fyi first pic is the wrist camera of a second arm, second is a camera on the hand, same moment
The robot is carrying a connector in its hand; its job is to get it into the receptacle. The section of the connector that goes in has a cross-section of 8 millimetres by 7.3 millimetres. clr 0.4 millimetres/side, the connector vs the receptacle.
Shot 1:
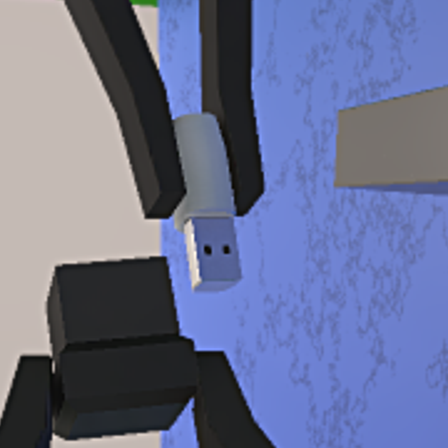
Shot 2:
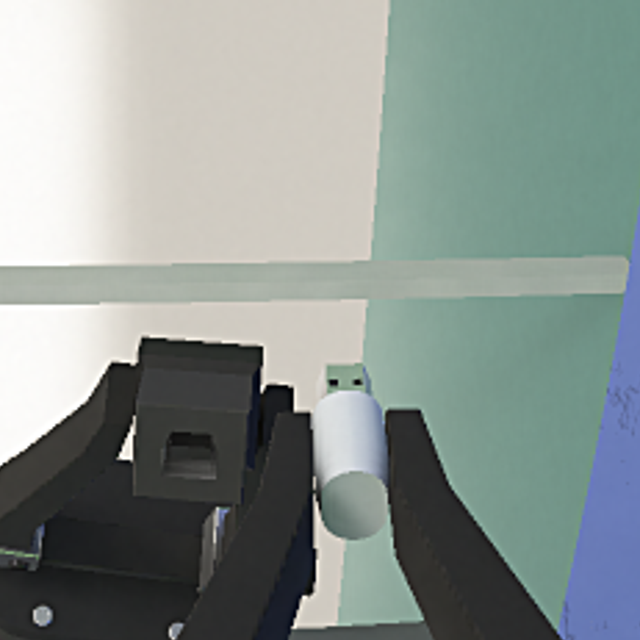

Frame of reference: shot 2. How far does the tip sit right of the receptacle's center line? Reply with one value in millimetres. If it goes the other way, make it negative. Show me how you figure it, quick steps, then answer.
Tip at (344, 384), receptacle at (190, 455)
Gap along the axis ≈ 2.8 mm
Pushed straight in, it lands at (343, 376)
Its miss has a component of 149.6 px right
Scale that way ≈ 6.49 px/mm
Offset = 149.6 / 6.49 = 23.1 mm
Answer: 23.1
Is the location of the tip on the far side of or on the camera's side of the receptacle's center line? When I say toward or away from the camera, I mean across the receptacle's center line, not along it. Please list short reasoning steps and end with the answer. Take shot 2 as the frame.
Shot 2: tip at (344, 384), receptacle at (190, 455)
Shot 1: tip at (214, 286), receptacle at (104, 279)
Let g be the gap along the axis, d the offset away from shot 2's camera, and s the offset to the right in shot 2
s ≈ 23.1 mm
In shot 2 it looks -13.9 mm out along the axis: 0.48 g + 0.87 d - 0.1 s = -13.9
In shot 1 it looks -4.3 mm out along the axis: 0.93 g + 0.35 d - 0.08 s = -4.3
Solving: g = 3.0 mm, d = -15.0 mm
Answer: camera's side
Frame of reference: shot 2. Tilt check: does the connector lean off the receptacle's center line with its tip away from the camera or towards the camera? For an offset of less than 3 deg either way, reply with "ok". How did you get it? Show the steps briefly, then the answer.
If it were straight, the connector would be seen about 25° from end-on
It's seen about 31° from end-on
Its tail end leans 31 - 25 = 6° away from the camera, so its tip points towards the camera
Answer: towards
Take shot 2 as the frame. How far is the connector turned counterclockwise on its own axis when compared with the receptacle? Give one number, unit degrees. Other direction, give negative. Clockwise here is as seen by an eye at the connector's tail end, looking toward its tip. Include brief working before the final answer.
Across its tip, its midline runs from (317, 385) to (370, 383)
Matched to the receptacle, that would run from (317, 382) to (370, 385)
So it's rolled about 6° counterclockwise
Answer: 6
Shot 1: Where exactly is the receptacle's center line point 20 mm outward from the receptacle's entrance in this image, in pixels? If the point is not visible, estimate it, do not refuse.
(86, 169)
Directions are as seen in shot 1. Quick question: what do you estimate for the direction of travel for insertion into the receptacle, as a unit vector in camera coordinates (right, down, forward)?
[0.11, 0.89, -0.45]
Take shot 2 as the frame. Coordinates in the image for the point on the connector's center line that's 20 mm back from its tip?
(350, 458)
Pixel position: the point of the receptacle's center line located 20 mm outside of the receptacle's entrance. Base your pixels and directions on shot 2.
(180, 520)
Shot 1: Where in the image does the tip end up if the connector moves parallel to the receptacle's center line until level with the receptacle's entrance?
(217, 301)
